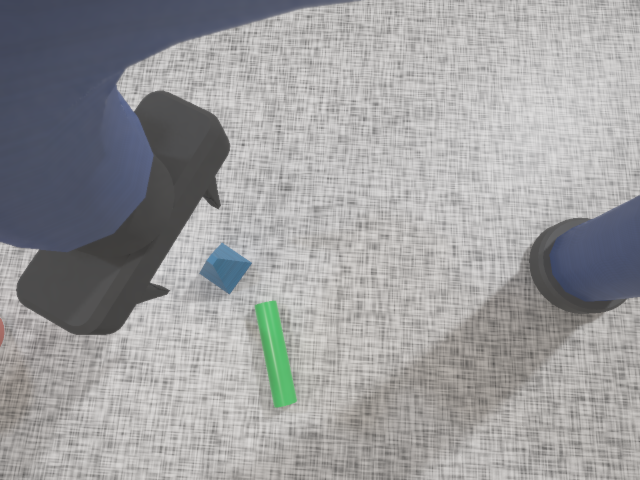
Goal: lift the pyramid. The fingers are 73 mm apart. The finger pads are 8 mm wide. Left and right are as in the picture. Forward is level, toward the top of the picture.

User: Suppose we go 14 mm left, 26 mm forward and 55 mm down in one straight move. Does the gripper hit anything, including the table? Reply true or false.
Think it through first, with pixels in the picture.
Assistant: Path of the gripper's tip: (191, 247) to (196, 231)
Height above the table: 80 mm to 26 mm
Nothing is in the way.
Answer: false
